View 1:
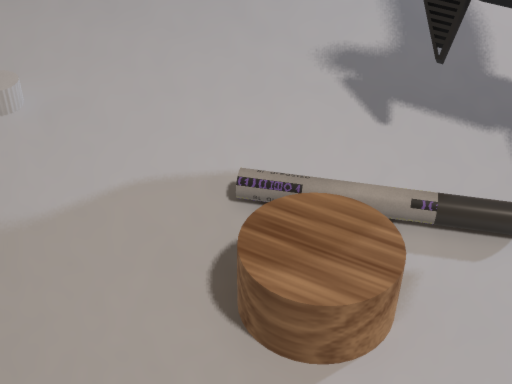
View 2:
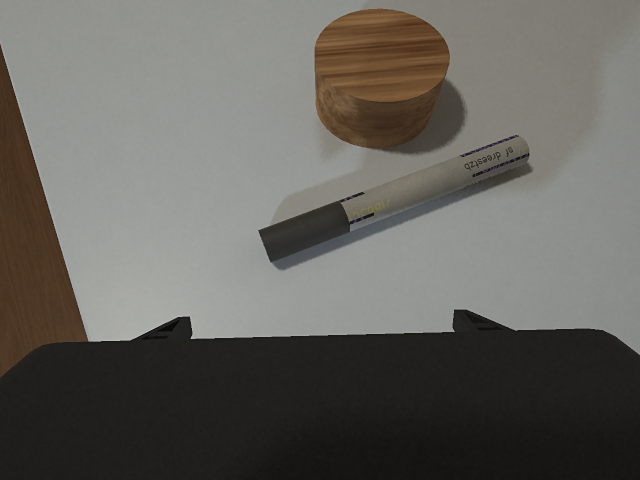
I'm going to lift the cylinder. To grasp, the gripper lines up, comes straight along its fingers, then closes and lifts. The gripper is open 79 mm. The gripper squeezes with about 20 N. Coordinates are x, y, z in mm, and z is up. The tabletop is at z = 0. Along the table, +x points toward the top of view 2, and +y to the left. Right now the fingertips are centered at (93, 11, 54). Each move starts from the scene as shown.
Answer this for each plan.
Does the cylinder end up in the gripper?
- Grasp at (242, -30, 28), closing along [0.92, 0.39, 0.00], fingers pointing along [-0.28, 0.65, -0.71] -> Yes.
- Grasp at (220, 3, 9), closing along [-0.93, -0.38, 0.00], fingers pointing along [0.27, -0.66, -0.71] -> No.
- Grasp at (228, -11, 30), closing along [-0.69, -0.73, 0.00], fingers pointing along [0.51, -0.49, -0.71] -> Yes.
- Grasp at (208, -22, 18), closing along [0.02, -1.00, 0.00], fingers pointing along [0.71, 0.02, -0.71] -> No.
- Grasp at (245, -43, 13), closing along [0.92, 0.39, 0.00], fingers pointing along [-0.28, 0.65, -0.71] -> No.
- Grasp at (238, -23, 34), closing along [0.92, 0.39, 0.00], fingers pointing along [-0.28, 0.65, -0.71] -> Yes.
